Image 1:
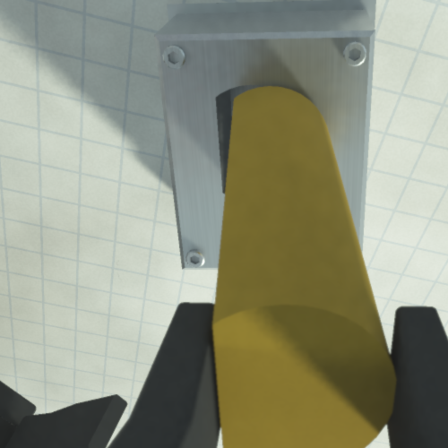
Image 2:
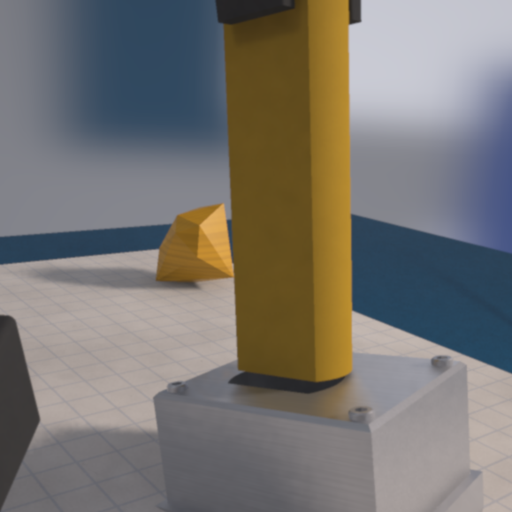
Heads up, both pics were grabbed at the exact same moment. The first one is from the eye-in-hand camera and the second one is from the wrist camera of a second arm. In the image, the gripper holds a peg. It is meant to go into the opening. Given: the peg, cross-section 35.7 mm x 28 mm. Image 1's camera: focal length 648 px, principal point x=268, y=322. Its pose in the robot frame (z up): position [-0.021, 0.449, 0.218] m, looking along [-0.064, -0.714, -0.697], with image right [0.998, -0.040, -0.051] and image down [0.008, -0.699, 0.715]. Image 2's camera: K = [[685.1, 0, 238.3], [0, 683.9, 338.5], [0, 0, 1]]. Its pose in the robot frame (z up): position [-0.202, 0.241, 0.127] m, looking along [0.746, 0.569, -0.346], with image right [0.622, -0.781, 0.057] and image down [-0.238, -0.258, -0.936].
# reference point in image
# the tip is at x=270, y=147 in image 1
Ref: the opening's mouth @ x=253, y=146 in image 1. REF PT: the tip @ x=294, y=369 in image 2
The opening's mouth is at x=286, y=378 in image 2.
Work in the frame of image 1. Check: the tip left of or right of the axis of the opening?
right
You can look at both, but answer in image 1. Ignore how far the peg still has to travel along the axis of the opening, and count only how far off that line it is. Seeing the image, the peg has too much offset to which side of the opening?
The right
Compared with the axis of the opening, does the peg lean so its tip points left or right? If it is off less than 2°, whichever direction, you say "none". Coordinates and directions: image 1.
left
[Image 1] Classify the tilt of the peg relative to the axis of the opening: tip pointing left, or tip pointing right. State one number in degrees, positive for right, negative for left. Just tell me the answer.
-4
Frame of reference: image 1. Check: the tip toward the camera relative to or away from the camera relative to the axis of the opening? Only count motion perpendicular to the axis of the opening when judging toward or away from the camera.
toward
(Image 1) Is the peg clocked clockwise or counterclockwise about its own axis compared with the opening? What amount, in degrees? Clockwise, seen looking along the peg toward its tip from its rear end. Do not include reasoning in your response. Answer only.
1° clockwise
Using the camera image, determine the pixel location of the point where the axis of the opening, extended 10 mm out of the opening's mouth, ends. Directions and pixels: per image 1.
x=250, y=158
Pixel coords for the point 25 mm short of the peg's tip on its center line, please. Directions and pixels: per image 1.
x=271, y=180
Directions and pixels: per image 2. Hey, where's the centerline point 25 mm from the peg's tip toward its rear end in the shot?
x=292, y=289
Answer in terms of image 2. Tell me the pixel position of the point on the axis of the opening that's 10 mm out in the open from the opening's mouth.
x=283, y=347
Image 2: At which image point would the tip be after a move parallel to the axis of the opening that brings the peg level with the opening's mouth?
x=294, y=373
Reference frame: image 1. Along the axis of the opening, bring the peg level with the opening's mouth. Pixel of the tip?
x=270, y=145
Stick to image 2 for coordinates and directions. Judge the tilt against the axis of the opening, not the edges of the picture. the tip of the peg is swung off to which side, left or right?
left
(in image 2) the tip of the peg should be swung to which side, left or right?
right
